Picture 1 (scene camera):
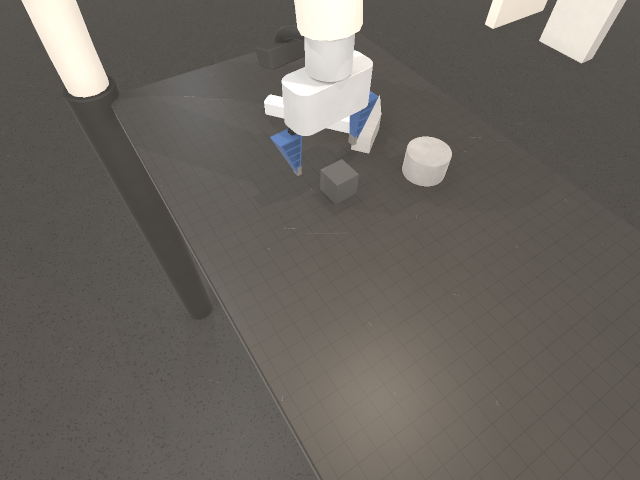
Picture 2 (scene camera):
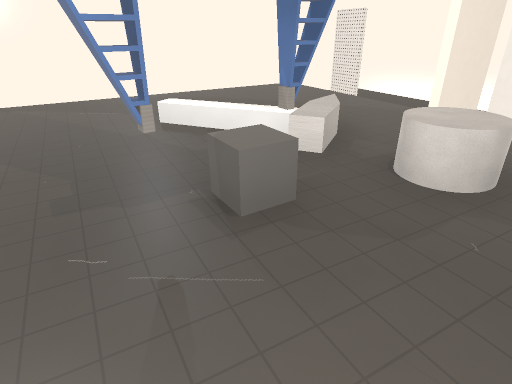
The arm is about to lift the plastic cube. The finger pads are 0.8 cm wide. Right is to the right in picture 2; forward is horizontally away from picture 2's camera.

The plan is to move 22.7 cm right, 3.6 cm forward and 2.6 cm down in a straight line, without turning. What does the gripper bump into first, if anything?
The plastic cube
